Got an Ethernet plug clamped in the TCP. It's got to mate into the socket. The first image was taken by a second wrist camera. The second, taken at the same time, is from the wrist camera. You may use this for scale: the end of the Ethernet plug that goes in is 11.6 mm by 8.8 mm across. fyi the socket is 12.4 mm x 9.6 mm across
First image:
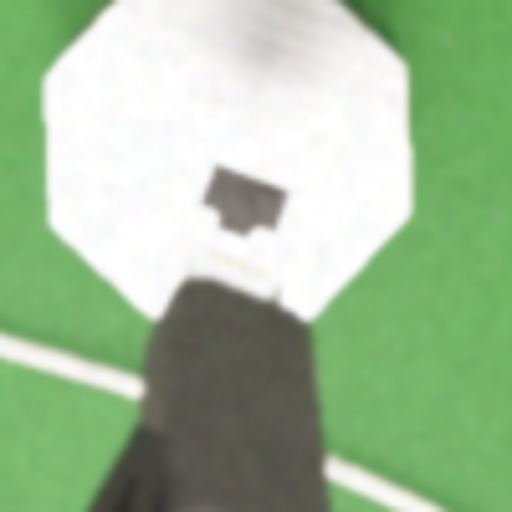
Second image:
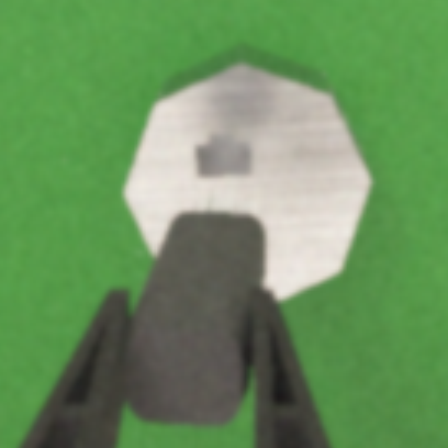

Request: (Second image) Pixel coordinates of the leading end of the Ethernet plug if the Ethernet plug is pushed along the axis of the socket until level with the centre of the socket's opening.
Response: (230, 160)

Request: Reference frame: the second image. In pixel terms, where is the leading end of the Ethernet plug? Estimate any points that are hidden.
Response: (226, 217)

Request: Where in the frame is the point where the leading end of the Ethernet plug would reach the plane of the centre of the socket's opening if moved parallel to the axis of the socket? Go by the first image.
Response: (236, 193)

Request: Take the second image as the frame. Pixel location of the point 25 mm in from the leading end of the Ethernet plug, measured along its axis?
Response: (210, 275)

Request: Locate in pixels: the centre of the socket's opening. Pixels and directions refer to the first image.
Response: (245, 198)

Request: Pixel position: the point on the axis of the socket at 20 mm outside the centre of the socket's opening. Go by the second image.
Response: (220, 198)

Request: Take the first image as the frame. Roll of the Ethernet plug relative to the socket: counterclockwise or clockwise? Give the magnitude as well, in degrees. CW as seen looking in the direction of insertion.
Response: 3° clockwise

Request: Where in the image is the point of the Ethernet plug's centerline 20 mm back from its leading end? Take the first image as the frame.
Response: (228, 367)

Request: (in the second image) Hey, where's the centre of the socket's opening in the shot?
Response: (223, 160)

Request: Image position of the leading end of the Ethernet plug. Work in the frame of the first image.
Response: (227, 278)

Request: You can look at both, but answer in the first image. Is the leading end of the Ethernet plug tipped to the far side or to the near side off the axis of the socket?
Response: near side

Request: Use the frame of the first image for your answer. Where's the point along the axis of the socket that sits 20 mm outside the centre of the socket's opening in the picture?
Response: (240, 255)

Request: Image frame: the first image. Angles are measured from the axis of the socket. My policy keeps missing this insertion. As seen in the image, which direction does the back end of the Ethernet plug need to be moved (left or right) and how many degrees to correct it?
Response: Left, 3 degrees
